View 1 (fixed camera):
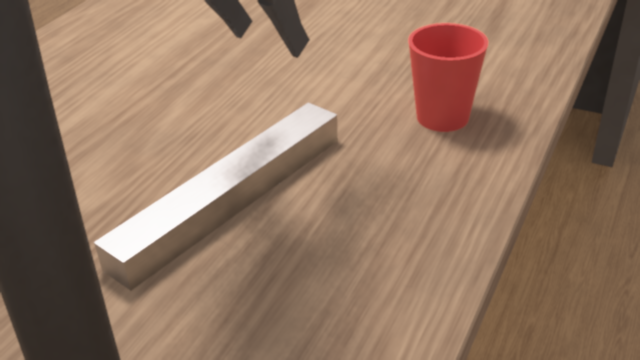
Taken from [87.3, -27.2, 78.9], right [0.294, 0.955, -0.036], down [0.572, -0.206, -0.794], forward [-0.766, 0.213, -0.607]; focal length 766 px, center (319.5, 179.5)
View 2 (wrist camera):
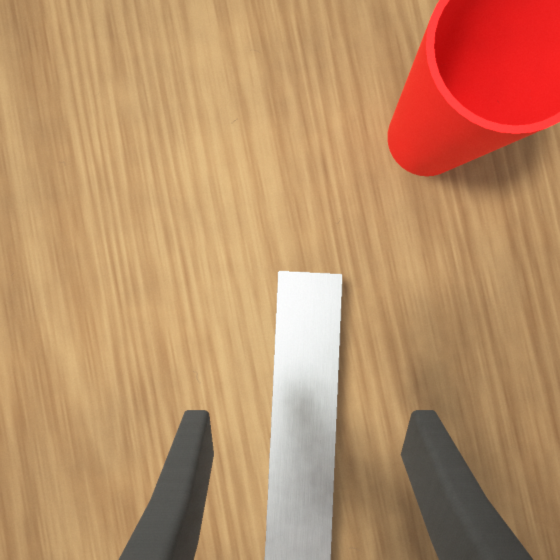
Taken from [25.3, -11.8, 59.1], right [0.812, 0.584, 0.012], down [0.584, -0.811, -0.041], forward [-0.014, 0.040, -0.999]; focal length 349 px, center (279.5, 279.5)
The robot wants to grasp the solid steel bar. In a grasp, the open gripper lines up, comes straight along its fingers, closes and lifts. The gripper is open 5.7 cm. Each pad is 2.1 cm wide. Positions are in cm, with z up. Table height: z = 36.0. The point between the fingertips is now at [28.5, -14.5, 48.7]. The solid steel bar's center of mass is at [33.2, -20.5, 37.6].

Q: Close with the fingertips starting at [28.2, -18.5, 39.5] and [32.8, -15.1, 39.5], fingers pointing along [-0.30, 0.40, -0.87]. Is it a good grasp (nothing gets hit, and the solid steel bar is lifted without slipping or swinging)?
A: No
